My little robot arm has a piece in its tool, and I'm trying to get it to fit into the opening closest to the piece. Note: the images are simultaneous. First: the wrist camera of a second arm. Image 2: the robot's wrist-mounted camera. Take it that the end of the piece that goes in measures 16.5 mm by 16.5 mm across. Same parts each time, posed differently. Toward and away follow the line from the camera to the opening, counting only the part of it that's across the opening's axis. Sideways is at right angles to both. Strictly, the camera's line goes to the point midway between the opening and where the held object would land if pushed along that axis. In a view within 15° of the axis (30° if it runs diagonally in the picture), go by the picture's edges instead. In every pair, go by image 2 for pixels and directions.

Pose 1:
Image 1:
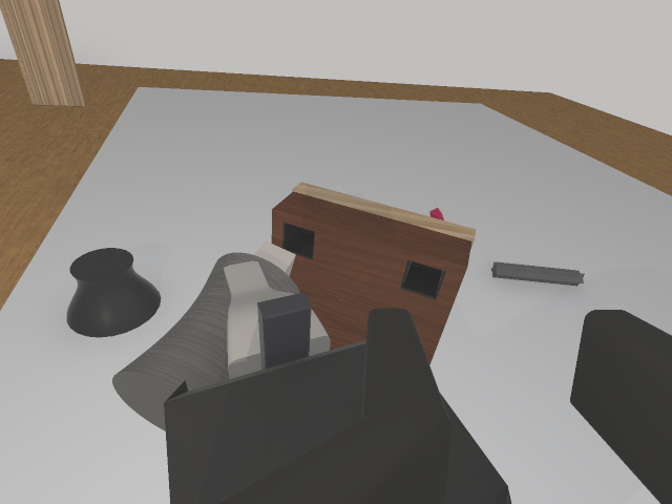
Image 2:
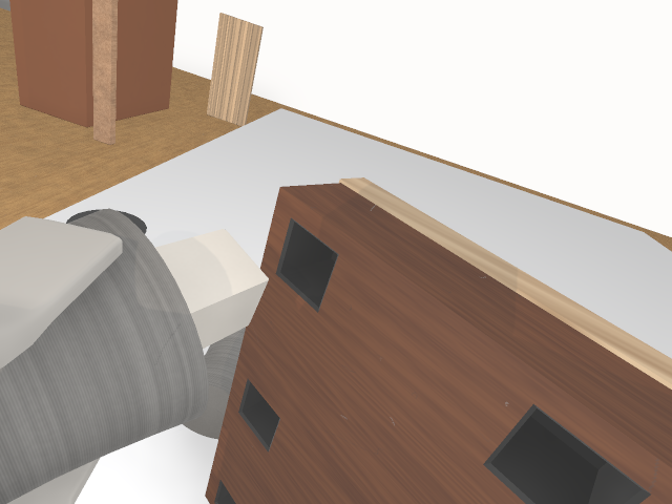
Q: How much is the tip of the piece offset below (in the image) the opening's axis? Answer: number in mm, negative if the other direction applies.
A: -1.2
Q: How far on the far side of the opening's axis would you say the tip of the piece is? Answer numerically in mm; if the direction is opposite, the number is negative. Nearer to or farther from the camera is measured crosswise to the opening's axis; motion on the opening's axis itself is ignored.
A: 1.5
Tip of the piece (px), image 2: (238, 277)
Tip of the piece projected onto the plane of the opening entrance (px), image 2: (299, 261)
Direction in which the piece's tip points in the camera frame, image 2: [0.65, -0.28, 0.71]
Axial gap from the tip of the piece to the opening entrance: 19.1 mm

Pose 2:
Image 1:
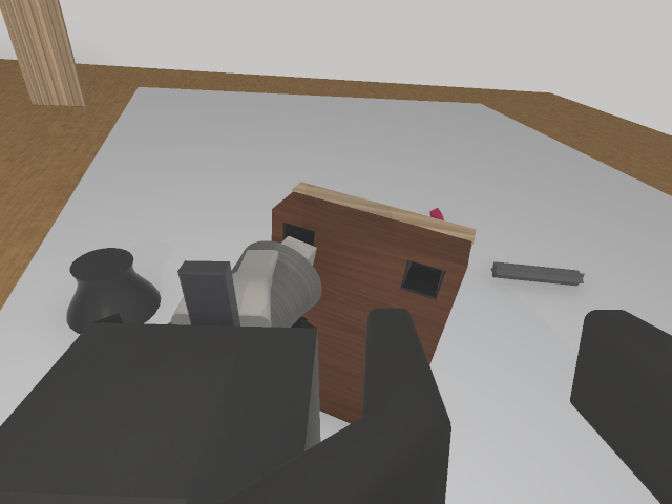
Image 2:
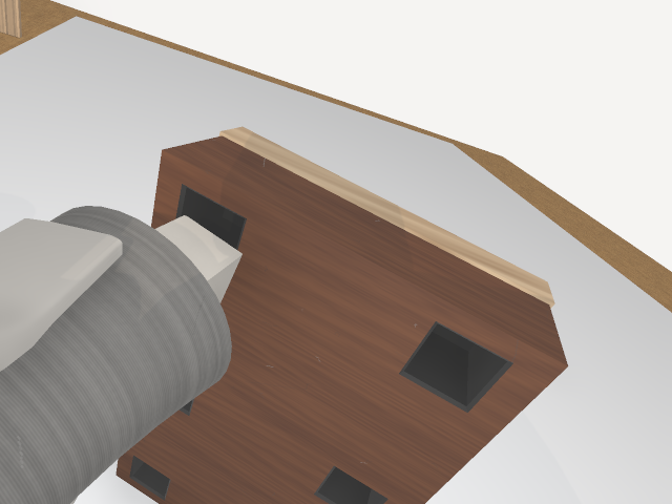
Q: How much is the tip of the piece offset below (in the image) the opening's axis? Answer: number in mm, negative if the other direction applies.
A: 5.4
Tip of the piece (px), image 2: (205, 259)
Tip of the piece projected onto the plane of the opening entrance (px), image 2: (217, 251)
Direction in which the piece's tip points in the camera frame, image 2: [0.33, -0.40, 0.86]
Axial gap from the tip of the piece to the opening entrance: 4.9 mm

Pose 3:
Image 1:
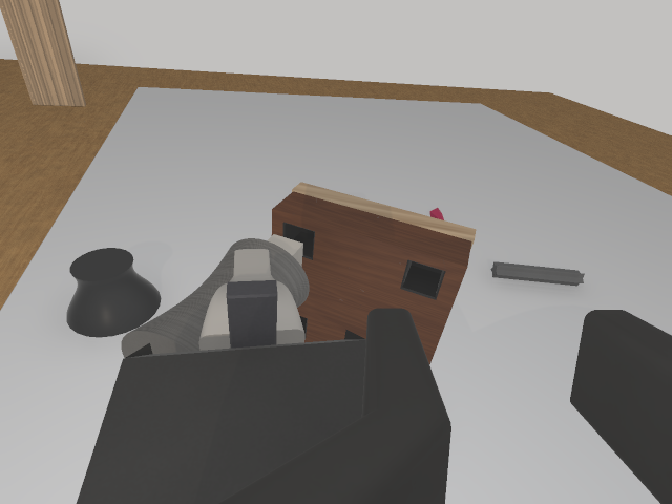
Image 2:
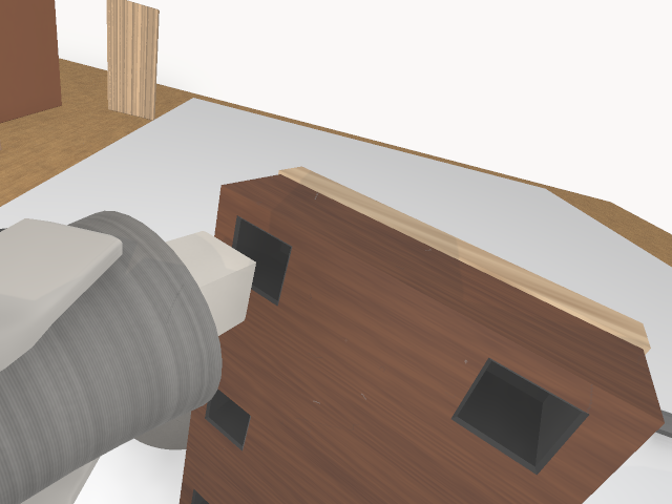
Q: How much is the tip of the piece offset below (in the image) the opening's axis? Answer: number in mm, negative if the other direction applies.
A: 0.0
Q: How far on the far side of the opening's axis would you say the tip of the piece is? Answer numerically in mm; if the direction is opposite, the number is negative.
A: 0.0
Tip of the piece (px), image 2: (226, 275)
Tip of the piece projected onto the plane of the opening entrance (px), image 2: (257, 261)
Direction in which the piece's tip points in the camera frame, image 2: [0.52, -0.28, 0.81]
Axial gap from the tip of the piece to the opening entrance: 11.0 mm

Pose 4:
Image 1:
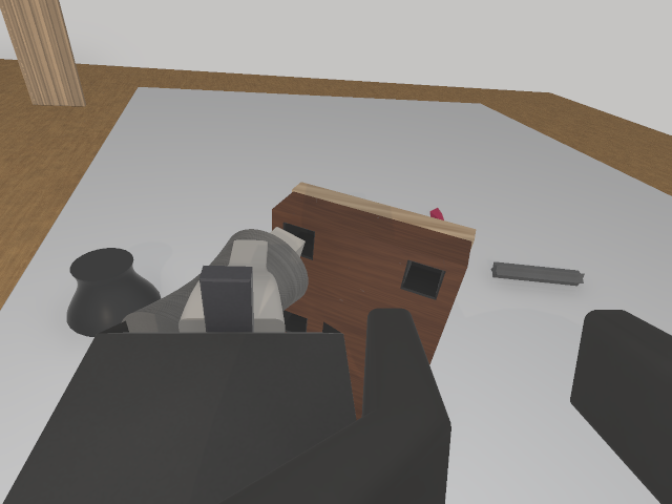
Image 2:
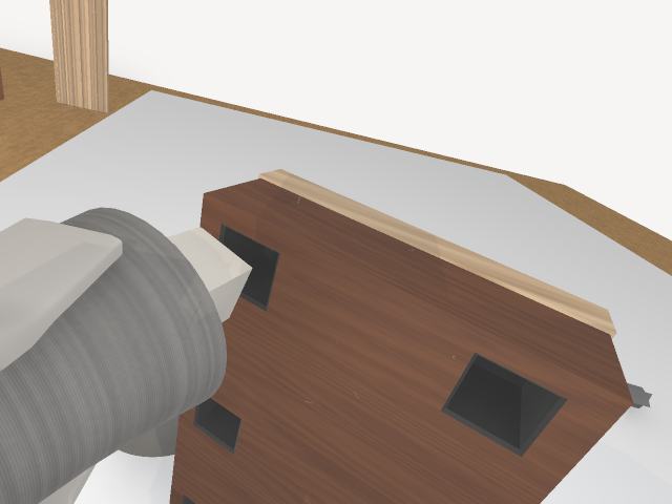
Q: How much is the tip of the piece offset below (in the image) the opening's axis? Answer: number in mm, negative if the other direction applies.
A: -2.3
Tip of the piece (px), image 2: (217, 272)
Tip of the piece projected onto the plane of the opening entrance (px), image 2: (240, 260)
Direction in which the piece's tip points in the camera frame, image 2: [0.43, -0.29, 0.86]
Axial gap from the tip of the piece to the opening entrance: 8.7 mm

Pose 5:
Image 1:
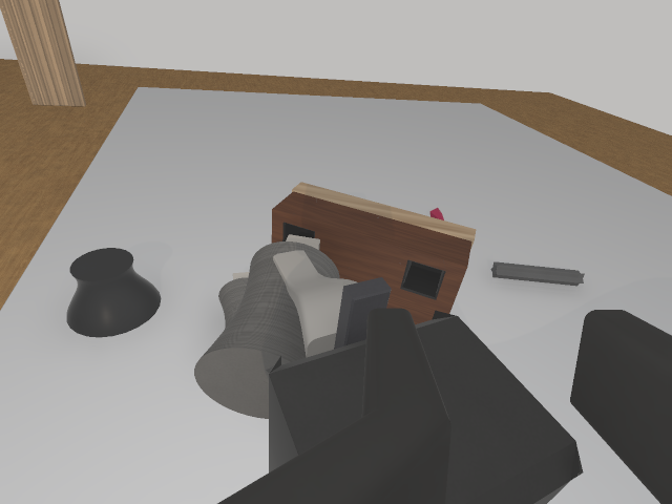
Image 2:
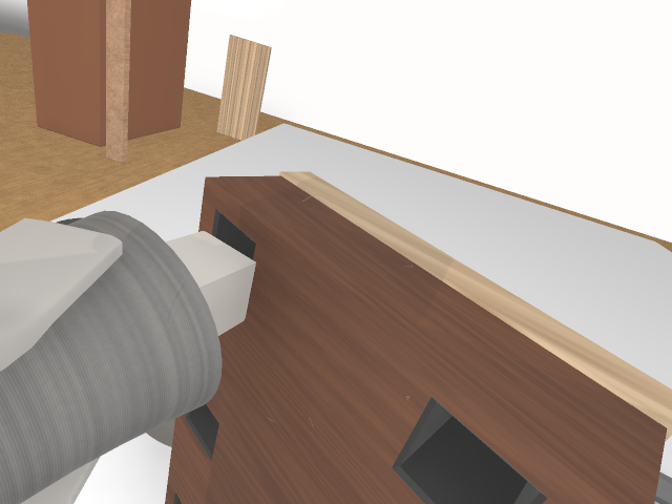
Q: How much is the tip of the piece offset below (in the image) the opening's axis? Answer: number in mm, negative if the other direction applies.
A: 4.1
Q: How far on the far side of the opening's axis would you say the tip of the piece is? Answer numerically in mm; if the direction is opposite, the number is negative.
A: -3.4
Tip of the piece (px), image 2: (226, 275)
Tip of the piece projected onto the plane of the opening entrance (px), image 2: (239, 272)
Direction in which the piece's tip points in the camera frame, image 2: [0.52, -0.28, 0.81]
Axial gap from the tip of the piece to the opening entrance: 3.6 mm
